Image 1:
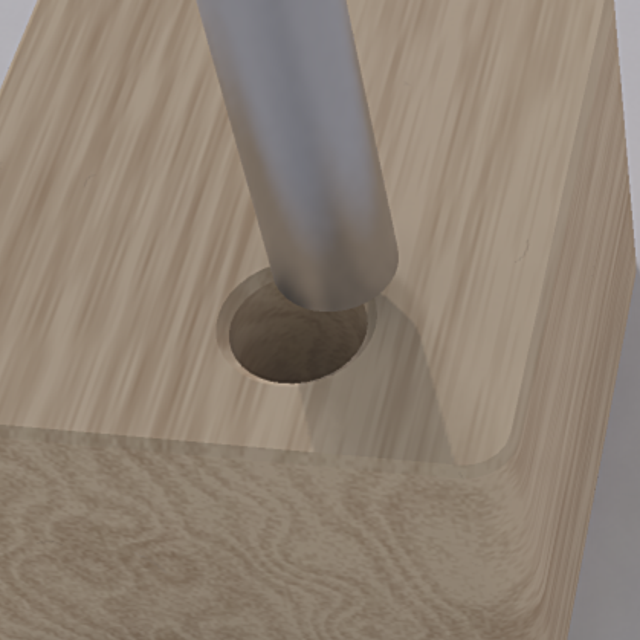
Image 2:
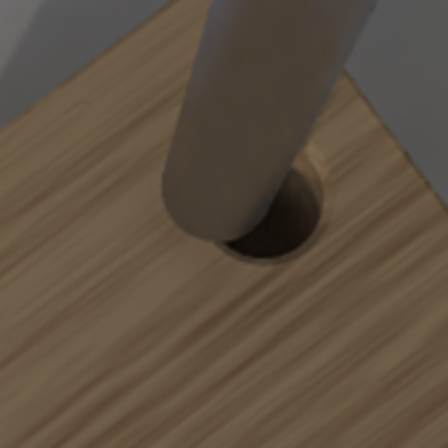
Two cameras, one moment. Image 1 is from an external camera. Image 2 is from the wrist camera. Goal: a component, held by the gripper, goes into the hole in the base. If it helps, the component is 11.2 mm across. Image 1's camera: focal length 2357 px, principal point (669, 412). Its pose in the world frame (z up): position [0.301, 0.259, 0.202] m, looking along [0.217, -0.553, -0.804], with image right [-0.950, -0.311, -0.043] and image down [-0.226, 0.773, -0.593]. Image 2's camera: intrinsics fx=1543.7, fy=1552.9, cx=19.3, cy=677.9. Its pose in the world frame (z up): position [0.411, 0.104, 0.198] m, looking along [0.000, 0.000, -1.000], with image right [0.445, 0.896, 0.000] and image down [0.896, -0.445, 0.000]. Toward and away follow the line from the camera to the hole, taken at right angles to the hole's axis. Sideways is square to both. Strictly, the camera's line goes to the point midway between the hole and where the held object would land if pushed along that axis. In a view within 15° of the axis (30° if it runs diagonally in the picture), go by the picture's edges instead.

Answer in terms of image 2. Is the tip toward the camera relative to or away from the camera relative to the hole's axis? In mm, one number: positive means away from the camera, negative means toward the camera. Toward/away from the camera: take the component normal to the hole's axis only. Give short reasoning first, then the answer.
Image 2: tip at (215, 190), hole at (265, 195)
Image 1: tip at (338, 272), hole at (296, 321)
Let g be the gap along the axis, d the offset away from image 2's camera, and s the offset to the right in image 2
s ≈ -4.8 mm
In image 2 it looks -1.7 mm out along the axis: 0.33 g + 0.94 d + 0.04 s = -1.7
In image 1 it looks 3.3 mm out along the axis: 0.64 g - 0.76 d - 0.05 s = 3.3
Solving: g = 2.0 mm, d = -2.3 mm
Final answer: -2.3
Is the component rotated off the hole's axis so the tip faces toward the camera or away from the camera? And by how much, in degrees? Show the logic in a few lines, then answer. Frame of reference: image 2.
If it were straight, the component would be seen about 19° from end-on
It's seen about 19° from end-on
Its top leans 19 - 19 = 0°
Final answer: 0°
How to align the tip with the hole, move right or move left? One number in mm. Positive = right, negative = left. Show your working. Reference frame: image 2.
Tip at (215, 190), hole at (265, 195)
Gap along the axis ≈ 2.0 mm
Pushed straight in, it lands at (212, 196)
Its miss has a component of 47.2 px left
Scale that way ≈ 9.87 px/mm
Offset = 47.2 / 9.87 = 4.8 mm
Final answer: 4.8
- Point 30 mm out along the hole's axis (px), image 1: (231, 80)
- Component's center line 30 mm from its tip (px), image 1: (278, 26)
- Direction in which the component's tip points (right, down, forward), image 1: [0.04, 0.59, 0.80]
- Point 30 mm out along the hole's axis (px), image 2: (323, 81)
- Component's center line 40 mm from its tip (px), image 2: (283, 19)
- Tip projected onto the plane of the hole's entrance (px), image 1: (341, 286)
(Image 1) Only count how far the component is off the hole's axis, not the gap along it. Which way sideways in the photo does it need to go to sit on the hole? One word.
left
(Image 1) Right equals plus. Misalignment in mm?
4.6 mm
